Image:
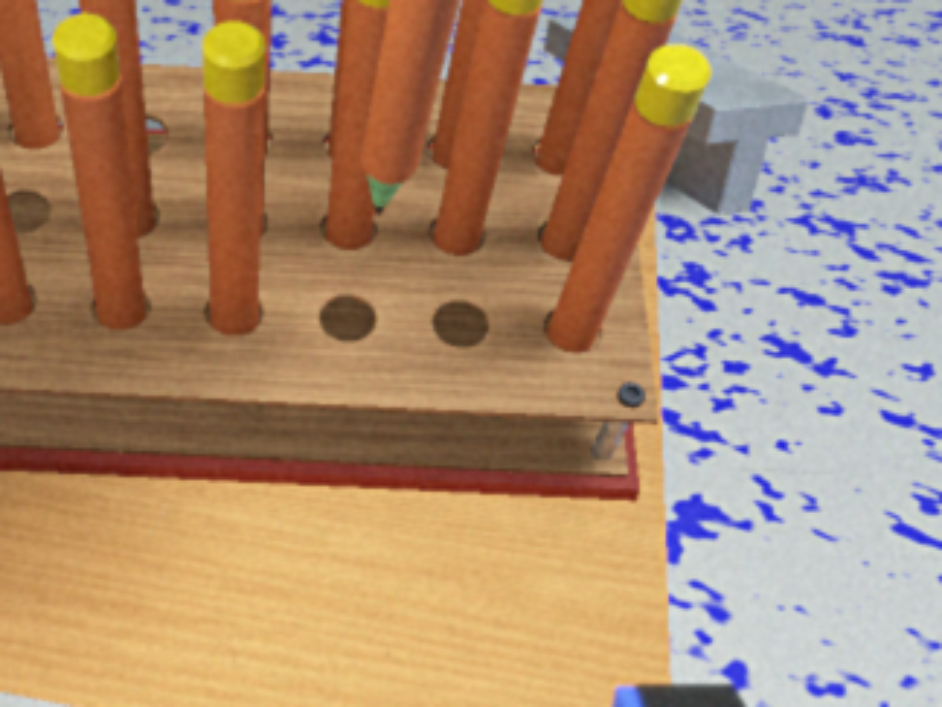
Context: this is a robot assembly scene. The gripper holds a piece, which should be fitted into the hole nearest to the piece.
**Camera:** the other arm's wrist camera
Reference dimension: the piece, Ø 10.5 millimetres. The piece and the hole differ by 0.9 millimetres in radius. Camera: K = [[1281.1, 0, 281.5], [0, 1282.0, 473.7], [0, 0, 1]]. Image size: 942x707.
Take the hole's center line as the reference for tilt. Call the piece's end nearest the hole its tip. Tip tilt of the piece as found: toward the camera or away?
As found, the tip is tilted 4° away from the camera.
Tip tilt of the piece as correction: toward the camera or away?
As correction, the tip should be tilted 4° toward the camera.
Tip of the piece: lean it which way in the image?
Right
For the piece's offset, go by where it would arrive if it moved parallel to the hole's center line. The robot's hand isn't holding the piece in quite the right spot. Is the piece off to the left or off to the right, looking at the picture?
It's off to the right.
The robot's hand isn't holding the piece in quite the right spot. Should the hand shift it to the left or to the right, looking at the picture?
It should shift it to the left.
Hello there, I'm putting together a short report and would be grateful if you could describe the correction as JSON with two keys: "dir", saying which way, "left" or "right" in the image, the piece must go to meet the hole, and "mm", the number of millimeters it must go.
{"dir": "left", "mm": 3.2}
